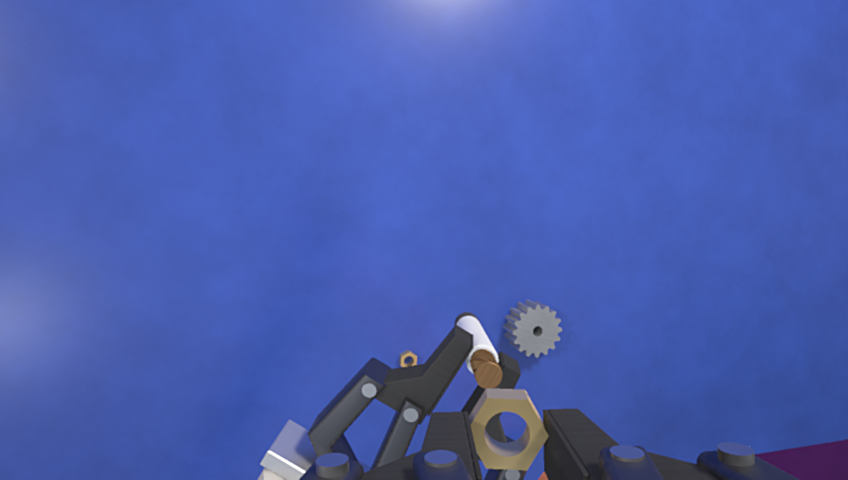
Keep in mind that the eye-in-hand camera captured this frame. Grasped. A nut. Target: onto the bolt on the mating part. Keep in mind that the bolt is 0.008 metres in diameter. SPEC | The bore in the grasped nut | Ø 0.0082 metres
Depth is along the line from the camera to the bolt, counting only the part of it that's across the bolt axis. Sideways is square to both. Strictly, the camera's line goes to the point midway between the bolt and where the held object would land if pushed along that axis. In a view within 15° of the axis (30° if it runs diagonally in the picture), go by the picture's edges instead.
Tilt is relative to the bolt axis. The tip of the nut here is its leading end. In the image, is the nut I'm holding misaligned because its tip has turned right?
Yes
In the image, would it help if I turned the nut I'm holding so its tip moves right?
No
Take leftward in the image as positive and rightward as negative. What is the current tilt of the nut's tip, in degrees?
-4°
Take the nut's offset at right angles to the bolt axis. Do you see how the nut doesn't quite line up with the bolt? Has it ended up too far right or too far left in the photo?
It's ended up too far left.
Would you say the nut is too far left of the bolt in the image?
Yes
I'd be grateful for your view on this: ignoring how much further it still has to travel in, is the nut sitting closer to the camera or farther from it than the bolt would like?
closer
